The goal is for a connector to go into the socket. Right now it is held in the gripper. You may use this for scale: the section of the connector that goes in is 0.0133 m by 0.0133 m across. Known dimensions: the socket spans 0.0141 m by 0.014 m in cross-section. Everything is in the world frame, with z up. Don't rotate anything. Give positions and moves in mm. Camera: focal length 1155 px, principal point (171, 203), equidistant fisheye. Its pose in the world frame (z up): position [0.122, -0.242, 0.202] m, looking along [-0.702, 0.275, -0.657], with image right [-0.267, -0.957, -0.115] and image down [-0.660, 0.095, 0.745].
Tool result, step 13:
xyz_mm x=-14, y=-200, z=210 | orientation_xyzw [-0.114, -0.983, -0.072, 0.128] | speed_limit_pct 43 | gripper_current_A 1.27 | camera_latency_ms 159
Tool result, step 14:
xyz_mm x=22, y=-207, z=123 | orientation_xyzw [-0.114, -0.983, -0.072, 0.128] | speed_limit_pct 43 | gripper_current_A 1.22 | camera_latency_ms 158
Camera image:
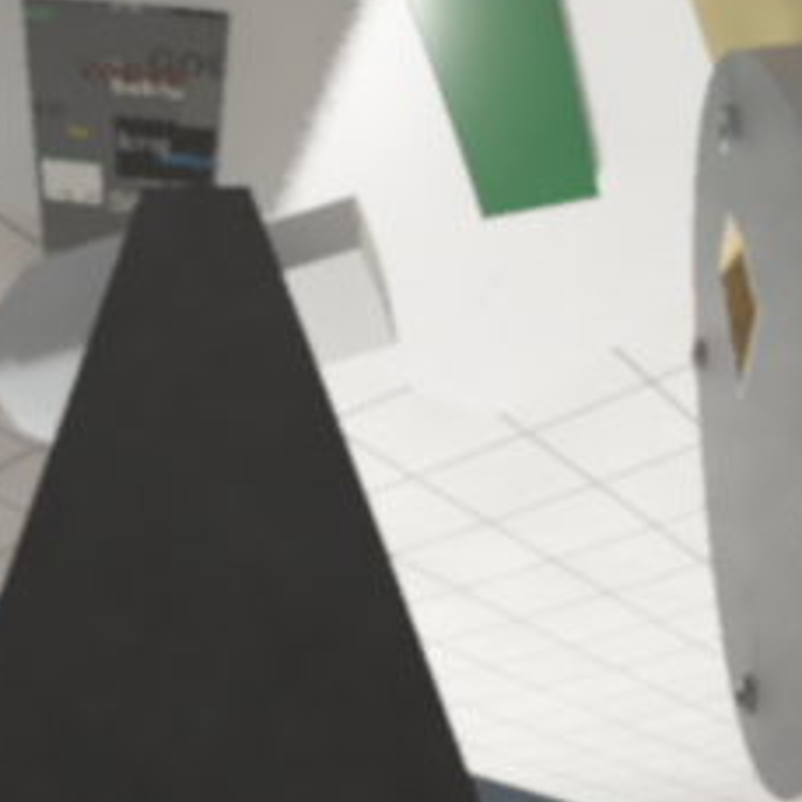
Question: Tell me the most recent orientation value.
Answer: [-0.114, -0.983, -0.072, 0.128]

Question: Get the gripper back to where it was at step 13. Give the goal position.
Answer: x=-14, y=-200, z=210
